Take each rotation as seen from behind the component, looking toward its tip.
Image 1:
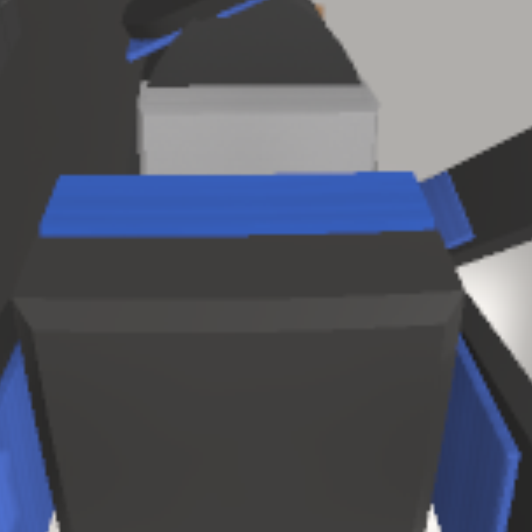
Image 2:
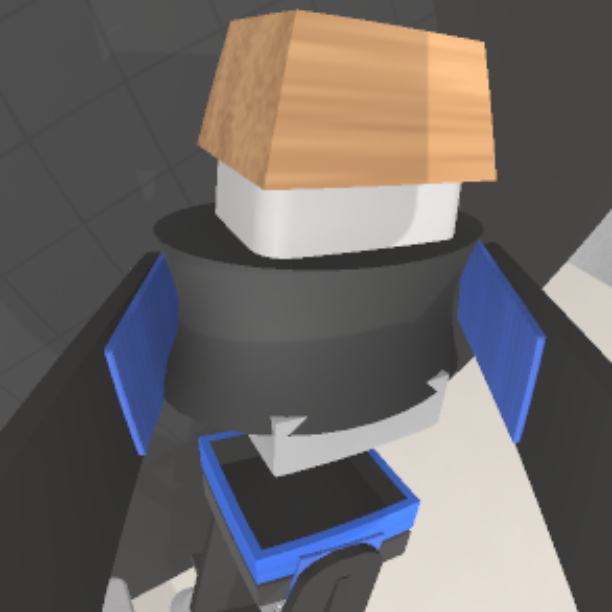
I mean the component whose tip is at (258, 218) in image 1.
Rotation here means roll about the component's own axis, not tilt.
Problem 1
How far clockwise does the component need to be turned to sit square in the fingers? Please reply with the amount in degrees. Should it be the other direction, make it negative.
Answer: 27
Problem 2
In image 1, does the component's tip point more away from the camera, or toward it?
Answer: Toward
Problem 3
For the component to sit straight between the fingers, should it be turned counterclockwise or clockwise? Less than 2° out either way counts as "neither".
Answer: Clockwise
